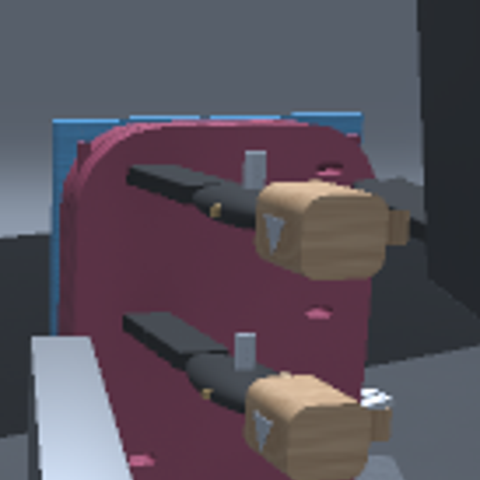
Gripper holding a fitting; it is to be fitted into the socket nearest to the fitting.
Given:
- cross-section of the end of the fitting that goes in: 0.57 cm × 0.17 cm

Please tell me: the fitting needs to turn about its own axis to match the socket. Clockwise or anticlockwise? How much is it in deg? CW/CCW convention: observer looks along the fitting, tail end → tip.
Unclear from this view: probably between 24.0° clockwise and 12.0° anticlockwise. I'd look again from closer, or from another side.
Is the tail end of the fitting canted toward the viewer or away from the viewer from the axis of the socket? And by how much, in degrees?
0.6° toward
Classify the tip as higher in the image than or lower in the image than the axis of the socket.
lower
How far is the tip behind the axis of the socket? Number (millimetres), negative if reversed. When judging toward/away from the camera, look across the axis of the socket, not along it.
-3.0
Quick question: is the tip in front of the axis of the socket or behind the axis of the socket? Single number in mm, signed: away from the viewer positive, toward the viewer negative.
-3.0
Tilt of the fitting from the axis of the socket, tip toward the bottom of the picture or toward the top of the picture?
up
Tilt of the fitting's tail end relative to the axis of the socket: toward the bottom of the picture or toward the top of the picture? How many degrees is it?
6.9° down
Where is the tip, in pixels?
(361, 183)
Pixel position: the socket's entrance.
(329, 168)
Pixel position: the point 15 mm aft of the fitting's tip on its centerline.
(397, 201)
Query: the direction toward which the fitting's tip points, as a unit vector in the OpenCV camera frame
[-0.17, -0.37, 0.91]
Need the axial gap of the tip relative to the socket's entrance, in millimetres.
19.7
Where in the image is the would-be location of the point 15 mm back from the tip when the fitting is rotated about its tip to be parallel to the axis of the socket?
(401, 192)
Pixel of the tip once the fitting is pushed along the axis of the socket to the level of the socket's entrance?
(316, 172)
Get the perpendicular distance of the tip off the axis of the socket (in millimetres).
3.3
